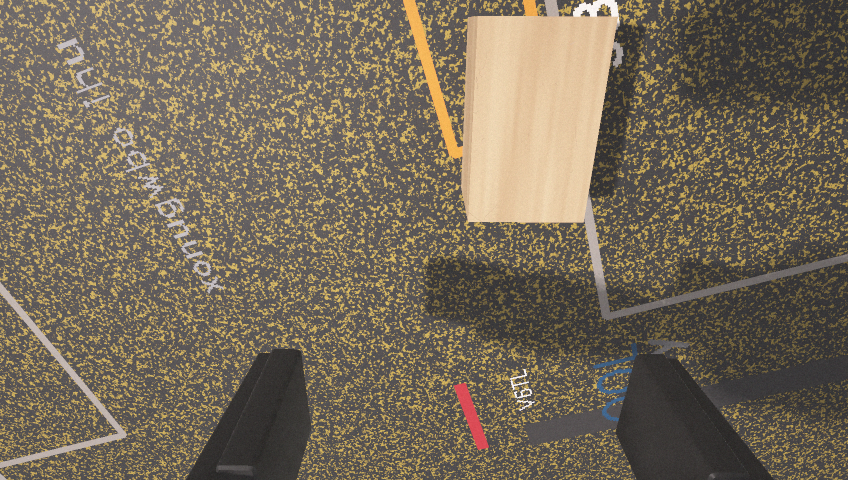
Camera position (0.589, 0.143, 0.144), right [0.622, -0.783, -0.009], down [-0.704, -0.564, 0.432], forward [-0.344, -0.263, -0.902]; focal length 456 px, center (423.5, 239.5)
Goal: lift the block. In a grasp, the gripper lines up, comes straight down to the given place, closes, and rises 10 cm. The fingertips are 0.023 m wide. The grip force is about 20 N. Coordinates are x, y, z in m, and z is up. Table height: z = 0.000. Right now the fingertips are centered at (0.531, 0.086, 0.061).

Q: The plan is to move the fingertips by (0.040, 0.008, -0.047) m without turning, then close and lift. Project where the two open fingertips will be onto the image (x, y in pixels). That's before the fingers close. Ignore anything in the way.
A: (393, 183) and (647, 186)

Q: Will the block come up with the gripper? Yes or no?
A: Yes

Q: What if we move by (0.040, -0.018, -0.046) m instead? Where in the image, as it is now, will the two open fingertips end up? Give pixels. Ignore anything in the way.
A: (460, 235) and (703, 238)

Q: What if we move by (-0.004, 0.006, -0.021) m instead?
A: (297, 333) and (567, 336)

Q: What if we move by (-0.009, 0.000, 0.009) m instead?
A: (276, 442) and (608, 447)

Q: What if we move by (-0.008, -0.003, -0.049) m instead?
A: (335, 305) and (556, 308)

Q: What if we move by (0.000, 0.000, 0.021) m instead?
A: (281, 467) and (664, 472)
